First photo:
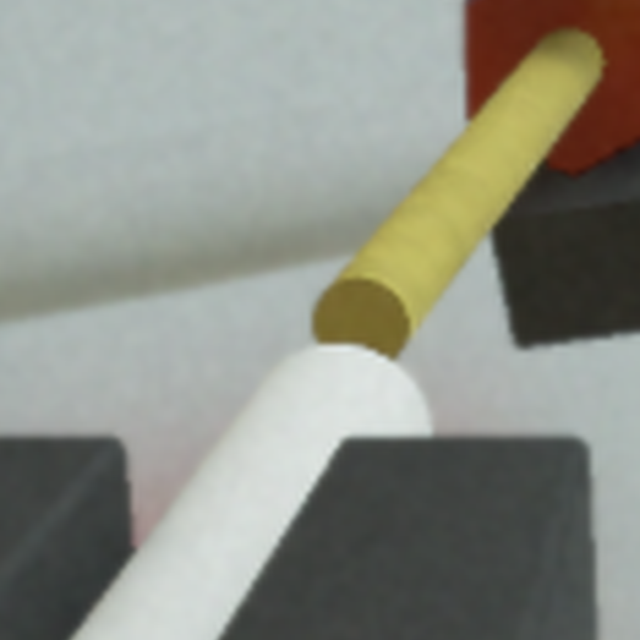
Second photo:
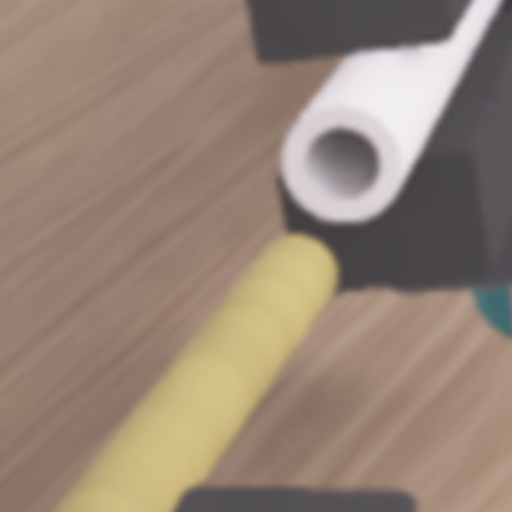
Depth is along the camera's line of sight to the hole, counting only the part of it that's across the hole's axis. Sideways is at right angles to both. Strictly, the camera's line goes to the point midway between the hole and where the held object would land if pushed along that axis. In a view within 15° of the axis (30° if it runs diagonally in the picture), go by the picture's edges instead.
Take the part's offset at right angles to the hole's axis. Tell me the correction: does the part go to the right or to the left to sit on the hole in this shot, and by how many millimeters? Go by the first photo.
To the right, 2.8 millimeters
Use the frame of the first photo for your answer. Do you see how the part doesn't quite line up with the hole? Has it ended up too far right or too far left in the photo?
It's ended up too far left.
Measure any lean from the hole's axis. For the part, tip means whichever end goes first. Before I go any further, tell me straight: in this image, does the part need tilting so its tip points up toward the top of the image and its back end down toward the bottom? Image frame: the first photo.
No
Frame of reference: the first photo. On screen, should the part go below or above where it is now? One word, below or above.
above
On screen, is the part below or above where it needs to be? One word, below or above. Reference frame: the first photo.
below
